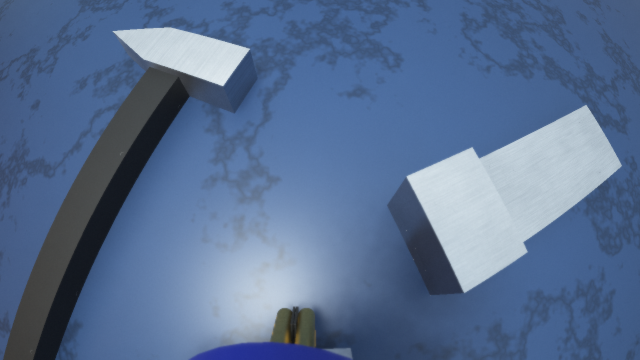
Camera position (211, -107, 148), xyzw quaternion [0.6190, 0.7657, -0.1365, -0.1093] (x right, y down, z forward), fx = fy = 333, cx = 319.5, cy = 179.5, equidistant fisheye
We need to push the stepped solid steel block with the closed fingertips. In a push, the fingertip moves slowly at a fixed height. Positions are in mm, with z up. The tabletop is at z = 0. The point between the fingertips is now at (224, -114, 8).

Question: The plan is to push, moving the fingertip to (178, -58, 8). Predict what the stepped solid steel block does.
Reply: It slides along with almost no turn.

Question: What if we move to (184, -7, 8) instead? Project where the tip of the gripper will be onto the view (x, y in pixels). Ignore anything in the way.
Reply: (534, 268)

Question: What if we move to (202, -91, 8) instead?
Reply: (361, 282)
